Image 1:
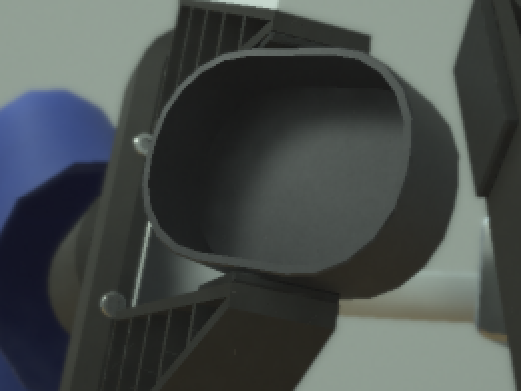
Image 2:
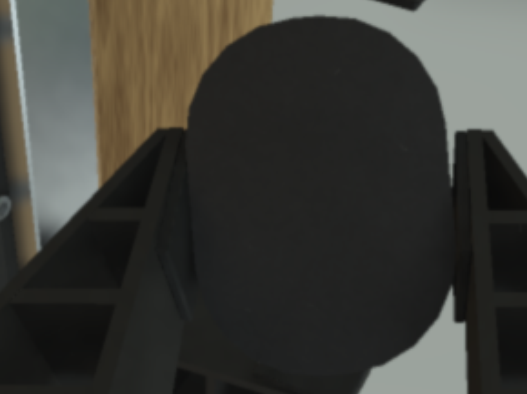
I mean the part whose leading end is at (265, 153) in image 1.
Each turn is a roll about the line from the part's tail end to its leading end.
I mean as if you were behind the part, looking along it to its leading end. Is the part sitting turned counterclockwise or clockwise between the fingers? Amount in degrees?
5° counterclockwise
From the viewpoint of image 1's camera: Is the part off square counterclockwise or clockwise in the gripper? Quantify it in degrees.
5° clockwise
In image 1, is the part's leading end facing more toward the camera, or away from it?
toward
